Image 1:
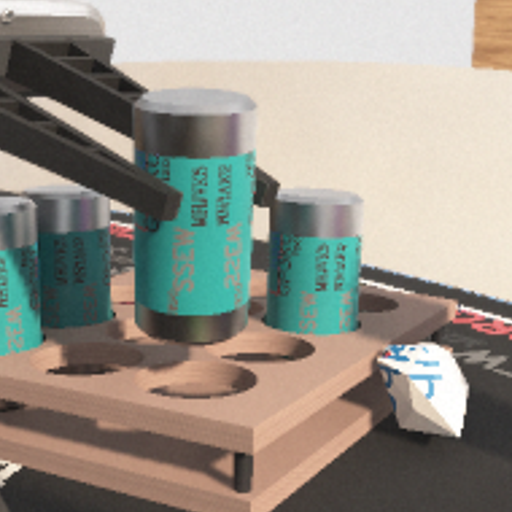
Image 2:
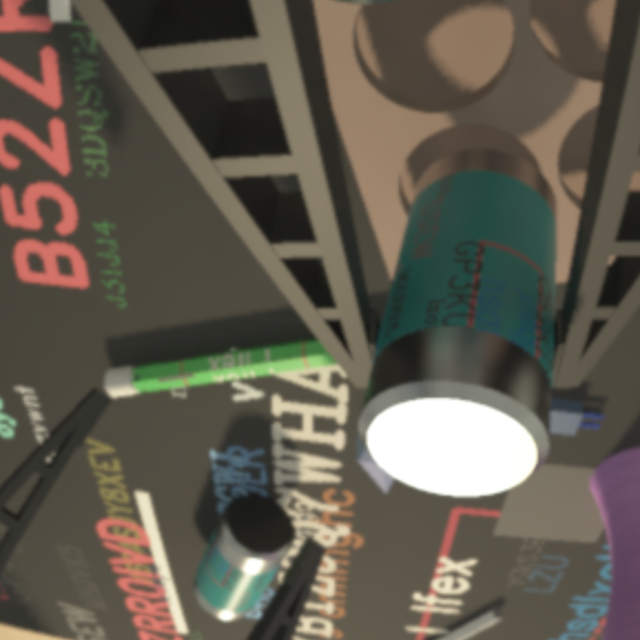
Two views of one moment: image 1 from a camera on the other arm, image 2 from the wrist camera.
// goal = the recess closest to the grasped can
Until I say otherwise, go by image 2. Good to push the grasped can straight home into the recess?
No. Swing the grasped can's rear end 6° to the right and 6° nearer to the camera, pivoting on its leading end. Shift the grasped can 3 mm to the left and 5 mm further from the camera. Then guide it straight in.
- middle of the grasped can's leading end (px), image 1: (191, 325)
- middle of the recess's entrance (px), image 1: (195, 378)
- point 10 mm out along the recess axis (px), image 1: (195, 344)
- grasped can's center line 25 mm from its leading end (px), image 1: (192, 241)
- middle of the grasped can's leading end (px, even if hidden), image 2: (485, 203)
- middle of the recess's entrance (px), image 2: (471, 189)
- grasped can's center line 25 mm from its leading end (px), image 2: (475, 281)
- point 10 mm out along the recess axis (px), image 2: (471, 211)
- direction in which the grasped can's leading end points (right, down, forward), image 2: [0.11, -0.76, 0.64]
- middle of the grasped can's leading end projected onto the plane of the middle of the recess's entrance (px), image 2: (484, 172)
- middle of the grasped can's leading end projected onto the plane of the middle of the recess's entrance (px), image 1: (191, 372)
